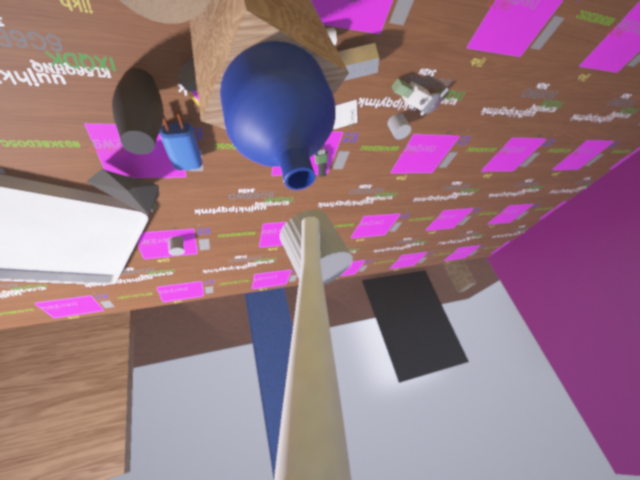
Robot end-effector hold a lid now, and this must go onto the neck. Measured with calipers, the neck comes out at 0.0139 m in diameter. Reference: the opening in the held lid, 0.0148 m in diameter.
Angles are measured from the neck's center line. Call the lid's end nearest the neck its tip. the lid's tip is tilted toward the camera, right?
no

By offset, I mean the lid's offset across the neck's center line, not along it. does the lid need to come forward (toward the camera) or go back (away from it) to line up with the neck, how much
back, 3 mm

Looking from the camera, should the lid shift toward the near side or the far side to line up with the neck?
Far side

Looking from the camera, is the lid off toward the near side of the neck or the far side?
Near side

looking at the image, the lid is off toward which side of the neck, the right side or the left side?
the left side

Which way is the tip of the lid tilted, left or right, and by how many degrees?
Left, 10 degrees

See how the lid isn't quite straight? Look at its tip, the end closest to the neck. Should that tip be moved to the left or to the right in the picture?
Right
